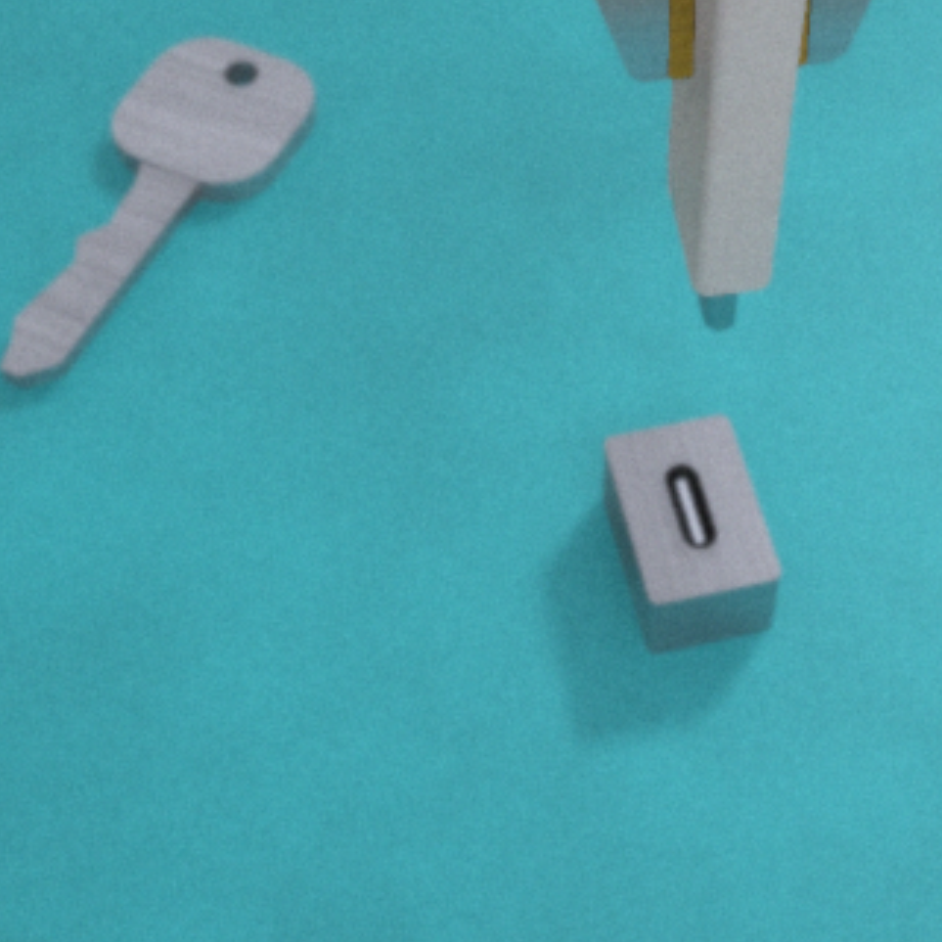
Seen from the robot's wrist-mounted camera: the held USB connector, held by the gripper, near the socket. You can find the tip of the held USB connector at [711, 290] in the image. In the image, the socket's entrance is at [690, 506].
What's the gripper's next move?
Twist the held USB connector 5 deg counterclockwise, as seen from its top. Then push it straight in.

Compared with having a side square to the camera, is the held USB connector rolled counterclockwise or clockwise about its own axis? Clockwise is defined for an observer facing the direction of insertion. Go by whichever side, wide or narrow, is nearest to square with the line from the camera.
counterclockwise
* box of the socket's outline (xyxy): [664, 464, 717, 549]
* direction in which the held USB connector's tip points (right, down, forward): [-0.01, 0.64, 0.77]
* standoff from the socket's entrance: 32 mm
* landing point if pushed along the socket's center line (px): [691, 506]
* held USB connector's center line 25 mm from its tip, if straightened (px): [732, 64]
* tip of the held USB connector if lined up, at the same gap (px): [710, 289]
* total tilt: 0 deg
